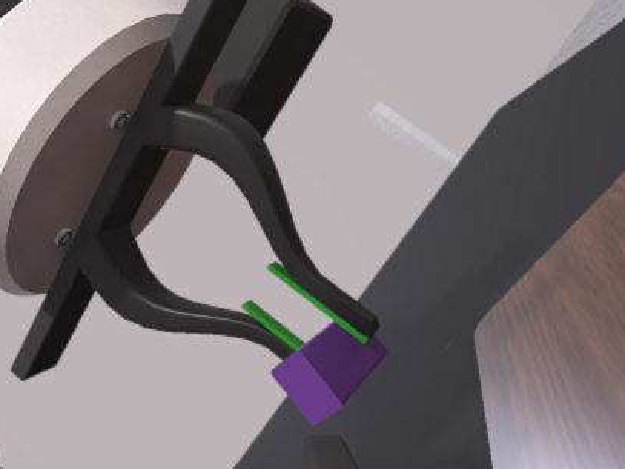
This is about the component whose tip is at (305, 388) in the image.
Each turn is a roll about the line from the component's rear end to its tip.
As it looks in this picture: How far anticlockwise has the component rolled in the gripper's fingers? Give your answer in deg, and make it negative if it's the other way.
-14
